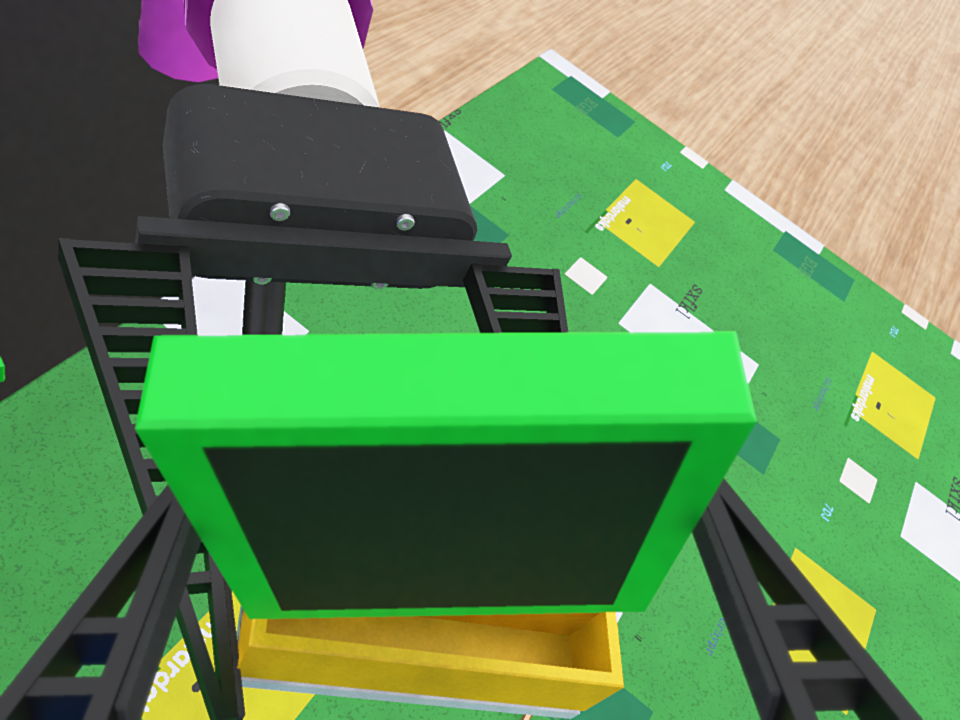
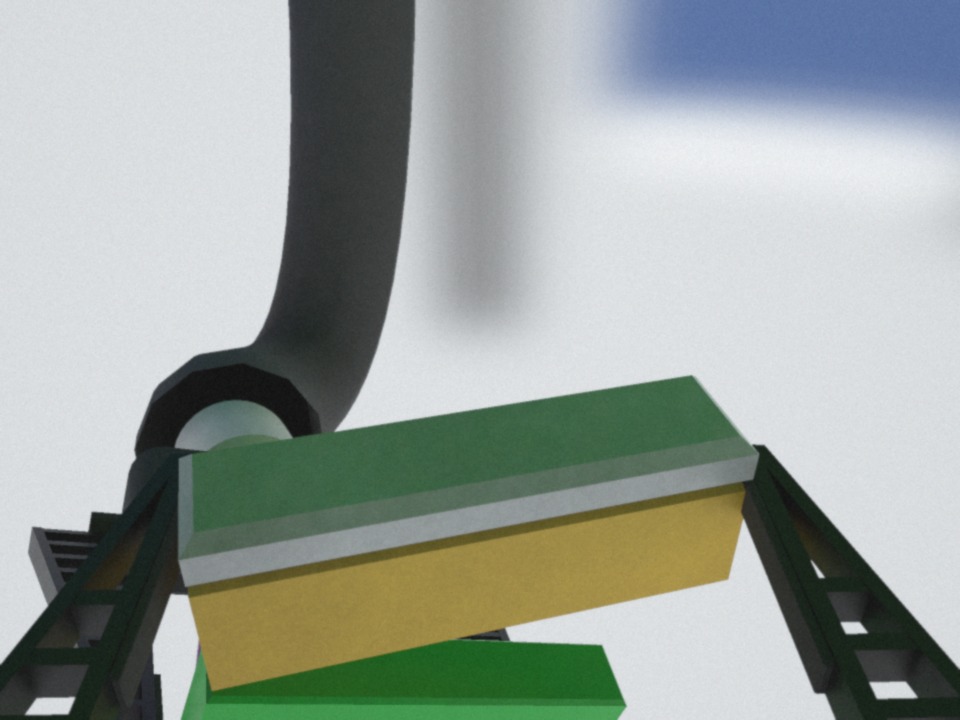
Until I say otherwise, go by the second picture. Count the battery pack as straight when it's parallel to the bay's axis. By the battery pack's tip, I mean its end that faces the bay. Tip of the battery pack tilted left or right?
Right

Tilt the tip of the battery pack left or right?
Left

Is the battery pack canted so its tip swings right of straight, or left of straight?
Right

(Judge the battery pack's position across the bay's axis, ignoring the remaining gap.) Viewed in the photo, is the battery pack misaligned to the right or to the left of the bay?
Left

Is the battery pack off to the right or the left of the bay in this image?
The left

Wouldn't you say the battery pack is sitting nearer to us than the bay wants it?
Yes

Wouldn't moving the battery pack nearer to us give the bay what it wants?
No
